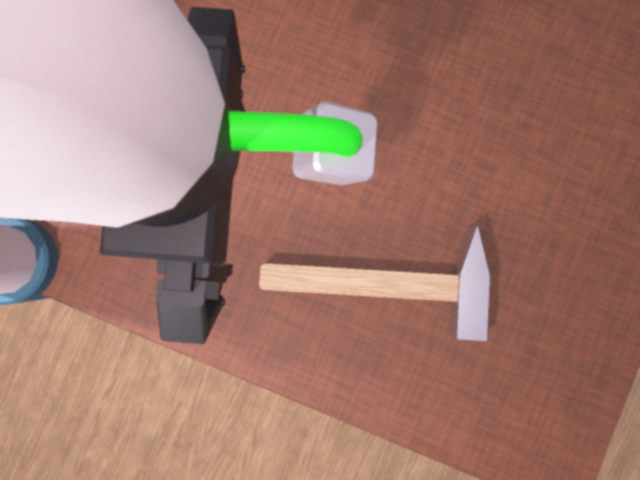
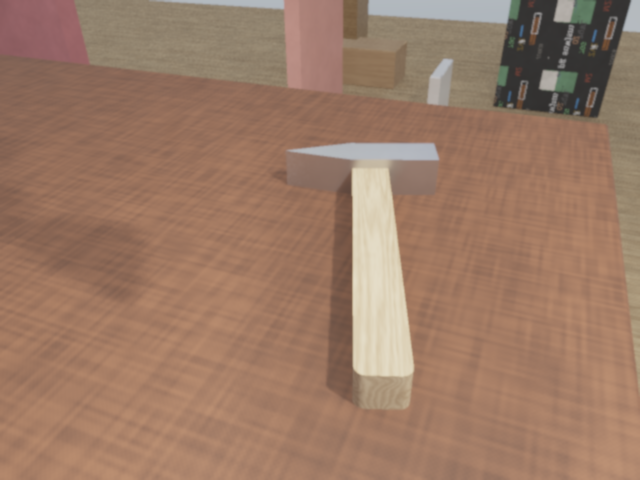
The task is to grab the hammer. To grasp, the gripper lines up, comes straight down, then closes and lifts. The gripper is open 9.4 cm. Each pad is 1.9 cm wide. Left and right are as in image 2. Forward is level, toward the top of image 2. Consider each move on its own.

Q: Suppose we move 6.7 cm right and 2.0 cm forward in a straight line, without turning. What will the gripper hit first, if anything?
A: Nothing

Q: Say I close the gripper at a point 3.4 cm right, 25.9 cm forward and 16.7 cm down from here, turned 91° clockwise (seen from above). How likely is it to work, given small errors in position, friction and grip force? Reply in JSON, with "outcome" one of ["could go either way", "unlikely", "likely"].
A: {"outcome": "unlikely"}
